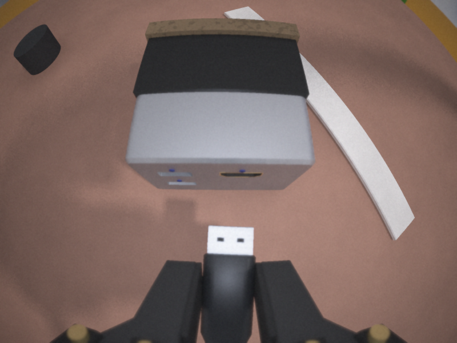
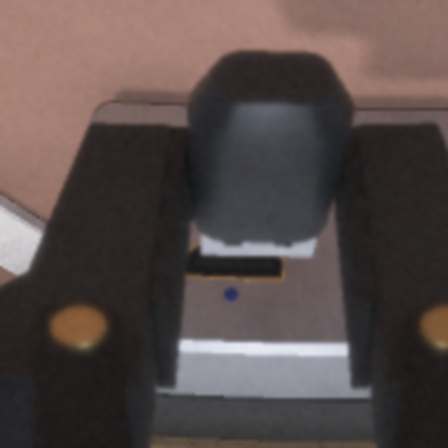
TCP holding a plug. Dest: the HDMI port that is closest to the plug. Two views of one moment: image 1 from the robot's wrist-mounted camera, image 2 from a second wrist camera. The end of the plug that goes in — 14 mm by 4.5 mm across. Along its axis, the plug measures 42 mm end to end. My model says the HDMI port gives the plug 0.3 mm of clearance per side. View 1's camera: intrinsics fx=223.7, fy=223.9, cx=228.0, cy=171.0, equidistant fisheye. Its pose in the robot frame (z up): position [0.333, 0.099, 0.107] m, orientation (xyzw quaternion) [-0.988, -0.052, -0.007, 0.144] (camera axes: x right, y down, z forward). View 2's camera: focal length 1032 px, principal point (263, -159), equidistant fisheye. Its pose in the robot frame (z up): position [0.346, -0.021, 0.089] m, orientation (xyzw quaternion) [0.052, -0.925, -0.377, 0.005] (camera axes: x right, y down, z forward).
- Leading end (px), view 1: (231, 226)
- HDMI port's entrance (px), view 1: (240, 174)
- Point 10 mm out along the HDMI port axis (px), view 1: (241, 202)
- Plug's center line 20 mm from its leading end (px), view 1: (228, 288)
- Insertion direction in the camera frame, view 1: [0.00, -0.96, 0.28]
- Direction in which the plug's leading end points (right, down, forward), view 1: [0.04, -0.95, 0.32]
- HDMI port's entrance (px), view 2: (232, 261)
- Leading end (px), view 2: (257, 240)
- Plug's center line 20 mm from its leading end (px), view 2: (264, 175)
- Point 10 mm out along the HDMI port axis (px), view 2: (230, 234)
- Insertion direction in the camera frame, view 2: [0.00, 0.72, 0.70]
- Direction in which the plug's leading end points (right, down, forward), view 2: [-0.04, 0.69, 0.72]
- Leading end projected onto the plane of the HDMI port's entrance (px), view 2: (257, 291)
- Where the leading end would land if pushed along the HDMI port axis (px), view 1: (230, 171)

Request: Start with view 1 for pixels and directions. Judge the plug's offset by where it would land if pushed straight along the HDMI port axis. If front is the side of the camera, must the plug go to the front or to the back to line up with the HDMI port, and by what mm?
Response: To the back, 4.8 mm.

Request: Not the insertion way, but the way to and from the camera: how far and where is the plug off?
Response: 4.8 mm too close to the camera

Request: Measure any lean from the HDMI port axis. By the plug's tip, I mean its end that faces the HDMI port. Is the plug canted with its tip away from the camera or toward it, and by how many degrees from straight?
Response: Tip away from the camera, 2°

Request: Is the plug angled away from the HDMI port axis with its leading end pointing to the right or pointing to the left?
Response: Right

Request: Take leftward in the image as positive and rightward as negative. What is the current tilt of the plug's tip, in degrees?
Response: -2°

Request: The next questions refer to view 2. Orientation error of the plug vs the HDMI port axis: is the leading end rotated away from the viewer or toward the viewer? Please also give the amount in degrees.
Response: Away, 2°

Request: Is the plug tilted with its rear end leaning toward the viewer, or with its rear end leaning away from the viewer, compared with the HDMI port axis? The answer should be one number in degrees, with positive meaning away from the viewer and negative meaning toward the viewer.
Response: -2
